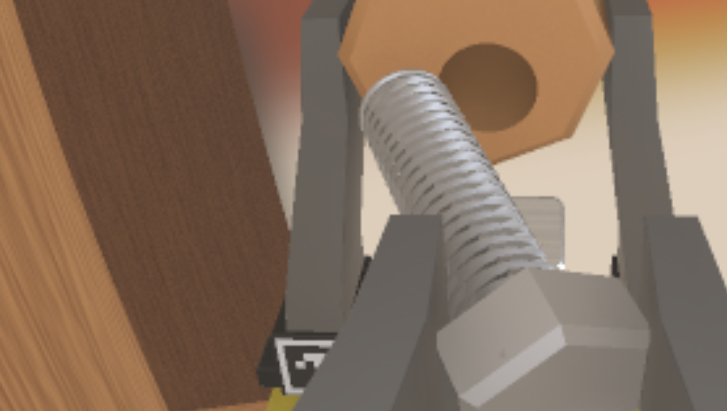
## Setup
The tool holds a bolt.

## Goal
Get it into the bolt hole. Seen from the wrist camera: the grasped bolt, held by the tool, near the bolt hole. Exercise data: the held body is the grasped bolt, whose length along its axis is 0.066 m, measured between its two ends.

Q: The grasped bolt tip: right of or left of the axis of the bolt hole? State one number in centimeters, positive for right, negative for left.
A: -1.37
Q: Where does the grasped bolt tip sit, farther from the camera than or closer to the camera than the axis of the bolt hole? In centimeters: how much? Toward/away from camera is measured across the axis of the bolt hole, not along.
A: Farther, 0.27 cm
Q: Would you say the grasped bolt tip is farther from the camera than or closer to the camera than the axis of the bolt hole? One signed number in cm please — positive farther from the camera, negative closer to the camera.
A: 0.27
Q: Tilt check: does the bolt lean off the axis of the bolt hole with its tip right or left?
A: Left
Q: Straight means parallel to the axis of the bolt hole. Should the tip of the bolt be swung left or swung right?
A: It should be swung right.
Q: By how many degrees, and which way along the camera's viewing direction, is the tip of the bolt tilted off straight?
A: 4° toward the camera
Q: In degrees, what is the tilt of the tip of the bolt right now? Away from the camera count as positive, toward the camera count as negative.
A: -4°
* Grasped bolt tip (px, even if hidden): x=402, y=106
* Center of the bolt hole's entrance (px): x=487, y=88
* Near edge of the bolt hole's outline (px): x=495, y=44
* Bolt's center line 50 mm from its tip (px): x=514, y=319
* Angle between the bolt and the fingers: 25°
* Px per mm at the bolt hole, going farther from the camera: 5.1
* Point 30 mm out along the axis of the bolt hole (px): x=479, y=184
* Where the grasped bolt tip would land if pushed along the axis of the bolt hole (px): x=406, y=89
